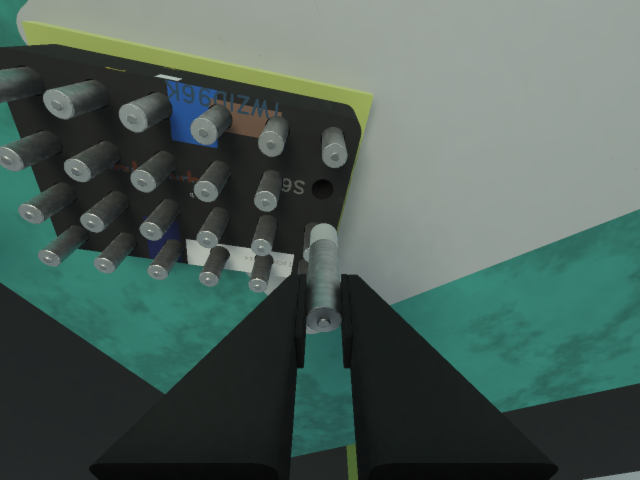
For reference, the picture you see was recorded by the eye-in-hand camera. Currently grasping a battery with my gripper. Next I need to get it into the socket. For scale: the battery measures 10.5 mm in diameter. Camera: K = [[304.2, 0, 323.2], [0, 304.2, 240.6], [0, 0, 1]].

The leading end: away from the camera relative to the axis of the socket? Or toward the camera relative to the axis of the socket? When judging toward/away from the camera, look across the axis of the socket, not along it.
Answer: Toward
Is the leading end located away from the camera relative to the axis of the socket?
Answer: No
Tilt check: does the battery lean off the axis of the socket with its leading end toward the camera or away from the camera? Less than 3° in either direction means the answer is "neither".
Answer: neither
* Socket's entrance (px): (322, 189)
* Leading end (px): (323, 234)
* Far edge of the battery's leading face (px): (323, 244)
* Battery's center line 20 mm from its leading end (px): (323, 266)
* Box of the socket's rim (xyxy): [311, 179, 333, 199]
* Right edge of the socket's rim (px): (333, 189)
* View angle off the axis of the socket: 25°
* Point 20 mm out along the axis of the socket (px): (322, 207)
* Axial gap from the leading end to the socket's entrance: 46.7 mm
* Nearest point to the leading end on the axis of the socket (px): (323, 240)
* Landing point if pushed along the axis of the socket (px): (322, 184)
